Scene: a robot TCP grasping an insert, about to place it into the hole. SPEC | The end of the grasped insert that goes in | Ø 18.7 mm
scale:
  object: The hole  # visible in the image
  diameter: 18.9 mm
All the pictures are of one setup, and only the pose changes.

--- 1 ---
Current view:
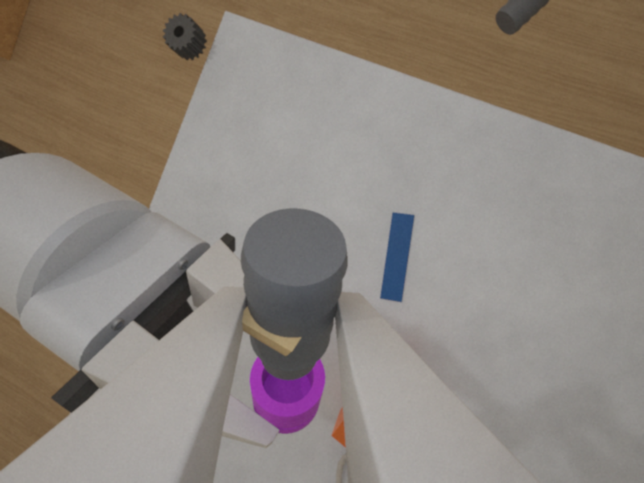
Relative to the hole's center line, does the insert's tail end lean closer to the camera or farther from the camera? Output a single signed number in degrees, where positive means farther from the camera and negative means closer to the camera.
0
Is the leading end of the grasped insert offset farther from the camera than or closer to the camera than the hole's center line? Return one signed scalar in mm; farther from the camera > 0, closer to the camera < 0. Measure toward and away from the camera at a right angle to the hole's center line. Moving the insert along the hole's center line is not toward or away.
0.0
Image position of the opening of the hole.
(287, 376)

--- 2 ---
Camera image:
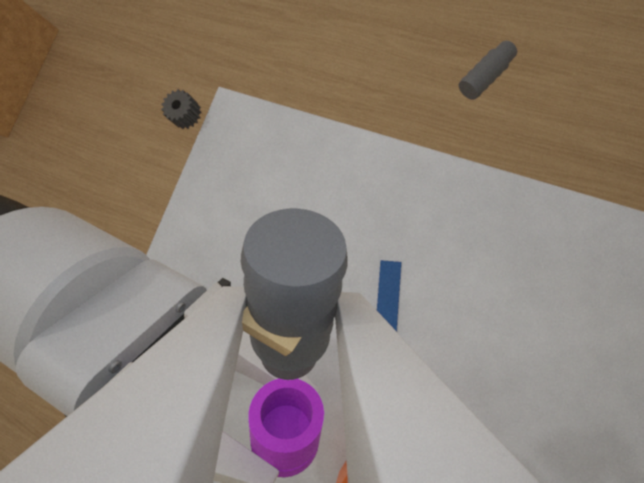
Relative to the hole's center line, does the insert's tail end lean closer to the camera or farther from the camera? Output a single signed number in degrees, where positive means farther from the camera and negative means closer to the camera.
-10
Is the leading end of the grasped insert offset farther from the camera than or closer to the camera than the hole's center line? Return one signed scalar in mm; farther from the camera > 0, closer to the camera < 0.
4.8
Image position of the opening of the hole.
(286, 411)

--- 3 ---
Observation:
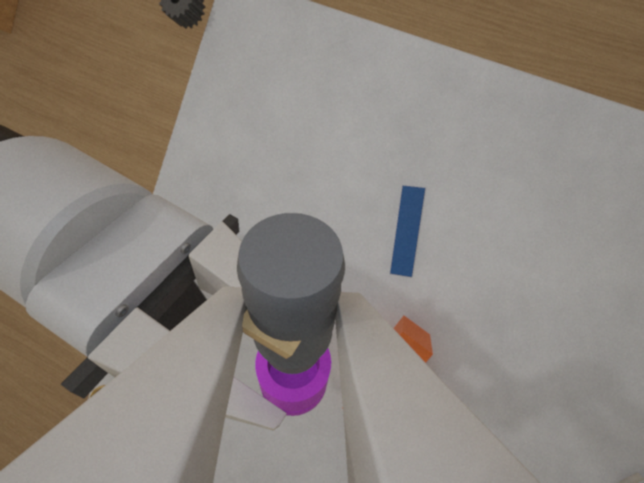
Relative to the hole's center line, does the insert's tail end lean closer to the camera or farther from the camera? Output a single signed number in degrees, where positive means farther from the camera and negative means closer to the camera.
0
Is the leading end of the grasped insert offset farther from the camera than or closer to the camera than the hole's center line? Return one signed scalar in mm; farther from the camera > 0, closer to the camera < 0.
0.0
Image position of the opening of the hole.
(293, 361)

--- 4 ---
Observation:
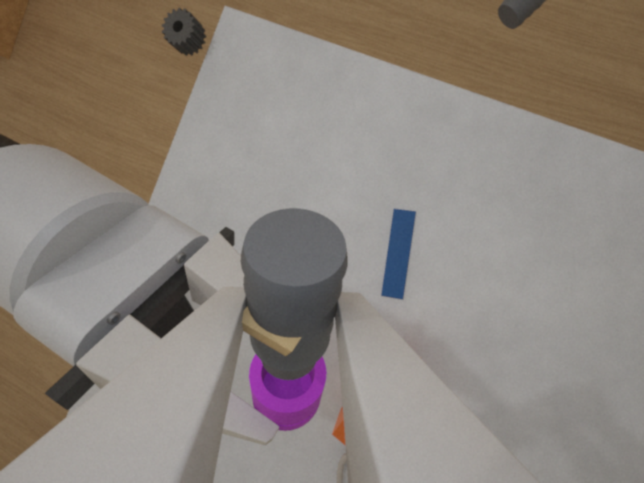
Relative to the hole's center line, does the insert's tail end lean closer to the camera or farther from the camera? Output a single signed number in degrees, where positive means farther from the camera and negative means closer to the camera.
0
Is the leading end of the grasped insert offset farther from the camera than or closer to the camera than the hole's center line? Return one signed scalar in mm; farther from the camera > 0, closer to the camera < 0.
0.0
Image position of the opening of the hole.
(288, 371)

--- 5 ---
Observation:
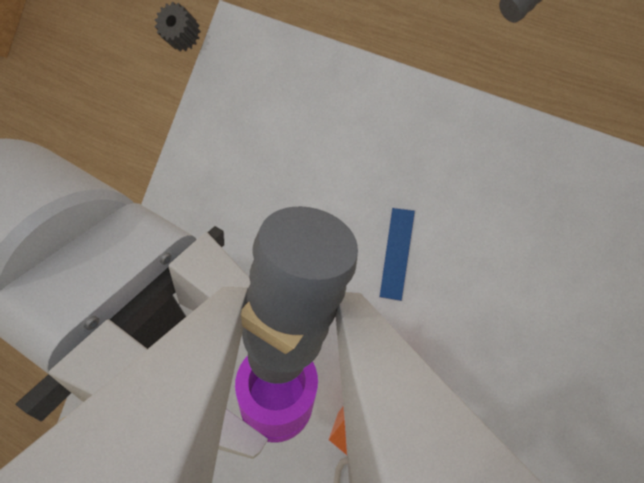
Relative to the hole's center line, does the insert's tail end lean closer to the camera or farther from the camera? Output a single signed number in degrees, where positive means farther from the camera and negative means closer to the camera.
3
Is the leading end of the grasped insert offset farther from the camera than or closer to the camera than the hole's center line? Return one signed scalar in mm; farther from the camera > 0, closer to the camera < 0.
3.8
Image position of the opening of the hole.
(277, 380)

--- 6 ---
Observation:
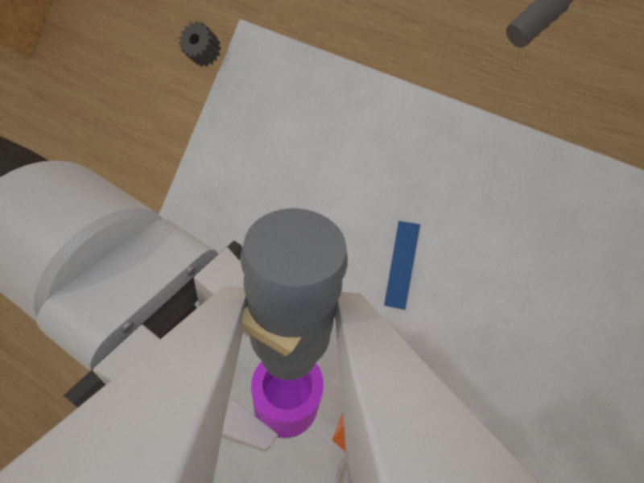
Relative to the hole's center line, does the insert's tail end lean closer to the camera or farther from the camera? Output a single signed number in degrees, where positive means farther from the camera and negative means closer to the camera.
0
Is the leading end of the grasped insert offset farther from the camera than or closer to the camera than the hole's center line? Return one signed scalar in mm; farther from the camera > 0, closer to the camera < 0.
0.0
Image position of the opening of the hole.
(287, 383)
